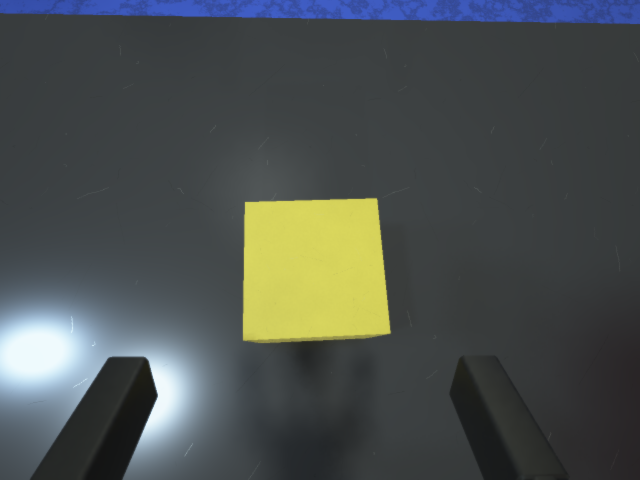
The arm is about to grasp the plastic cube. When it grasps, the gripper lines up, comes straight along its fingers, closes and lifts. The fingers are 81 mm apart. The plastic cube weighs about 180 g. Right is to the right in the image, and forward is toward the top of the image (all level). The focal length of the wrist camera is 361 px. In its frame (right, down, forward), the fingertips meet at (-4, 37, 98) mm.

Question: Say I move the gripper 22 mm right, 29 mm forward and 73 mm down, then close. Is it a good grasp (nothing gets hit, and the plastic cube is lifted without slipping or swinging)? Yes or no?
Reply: No
